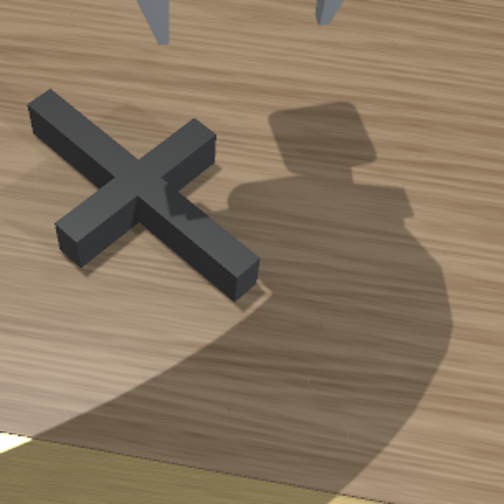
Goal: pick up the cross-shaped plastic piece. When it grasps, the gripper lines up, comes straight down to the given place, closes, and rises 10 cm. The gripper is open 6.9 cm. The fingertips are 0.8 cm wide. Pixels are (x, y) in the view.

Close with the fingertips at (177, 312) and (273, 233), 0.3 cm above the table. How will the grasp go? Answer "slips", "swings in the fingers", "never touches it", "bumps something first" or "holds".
holds
